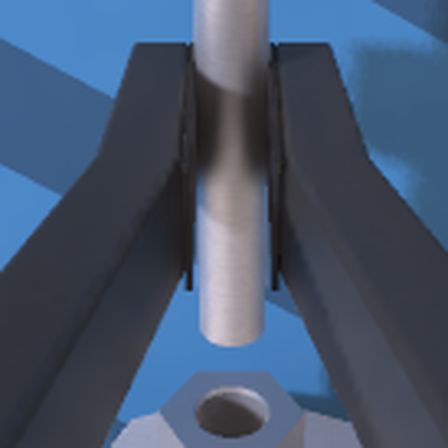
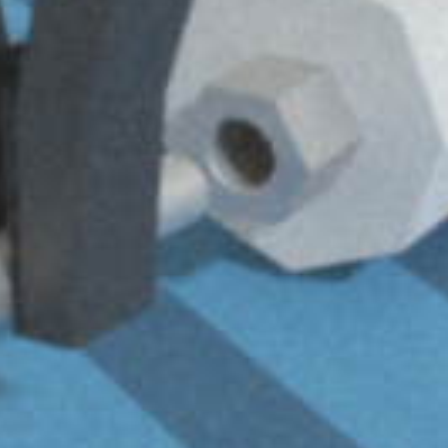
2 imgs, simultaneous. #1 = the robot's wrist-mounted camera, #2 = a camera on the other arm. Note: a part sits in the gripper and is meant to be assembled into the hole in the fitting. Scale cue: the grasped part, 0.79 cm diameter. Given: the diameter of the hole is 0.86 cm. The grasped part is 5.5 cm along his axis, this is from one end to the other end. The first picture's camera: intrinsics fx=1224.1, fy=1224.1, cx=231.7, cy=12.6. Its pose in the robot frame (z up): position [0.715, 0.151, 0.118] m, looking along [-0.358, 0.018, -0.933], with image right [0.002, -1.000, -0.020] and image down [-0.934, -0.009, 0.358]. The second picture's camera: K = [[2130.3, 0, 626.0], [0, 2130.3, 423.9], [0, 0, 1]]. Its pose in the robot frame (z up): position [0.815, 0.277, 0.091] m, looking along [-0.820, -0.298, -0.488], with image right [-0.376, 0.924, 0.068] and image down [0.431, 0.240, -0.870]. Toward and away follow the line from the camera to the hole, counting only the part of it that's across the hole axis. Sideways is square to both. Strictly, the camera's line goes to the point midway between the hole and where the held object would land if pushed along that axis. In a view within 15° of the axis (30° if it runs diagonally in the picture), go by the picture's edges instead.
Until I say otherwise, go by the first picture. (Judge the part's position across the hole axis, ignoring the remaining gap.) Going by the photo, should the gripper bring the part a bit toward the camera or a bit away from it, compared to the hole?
A bit away from the camera, 1 mm.

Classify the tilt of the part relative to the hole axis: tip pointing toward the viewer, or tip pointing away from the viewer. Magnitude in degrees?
4° away

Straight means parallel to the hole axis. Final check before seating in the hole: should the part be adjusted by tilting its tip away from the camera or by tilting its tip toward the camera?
It should be adjusted by tilting its tip 4° toward the camera.

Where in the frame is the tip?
(232, 324)

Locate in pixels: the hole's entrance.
(231, 411)

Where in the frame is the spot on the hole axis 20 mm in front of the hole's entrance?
(231, 273)

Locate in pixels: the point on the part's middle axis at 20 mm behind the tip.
(232, 183)

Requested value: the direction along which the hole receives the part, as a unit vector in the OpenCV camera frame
[0.00, 0.93, 0.36]

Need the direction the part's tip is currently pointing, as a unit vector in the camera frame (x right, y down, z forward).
[0.00, 0.90, 0.43]

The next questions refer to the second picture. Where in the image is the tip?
(177, 189)

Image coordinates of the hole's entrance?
(240, 156)

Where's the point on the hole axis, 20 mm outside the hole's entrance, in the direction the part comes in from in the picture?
(144, 215)

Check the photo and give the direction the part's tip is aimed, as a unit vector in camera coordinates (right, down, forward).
[0.37, -0.36, 0.85]

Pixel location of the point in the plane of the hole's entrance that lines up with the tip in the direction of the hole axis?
(240, 150)

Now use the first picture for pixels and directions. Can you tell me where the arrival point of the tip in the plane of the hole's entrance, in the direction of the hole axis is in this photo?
(231, 415)
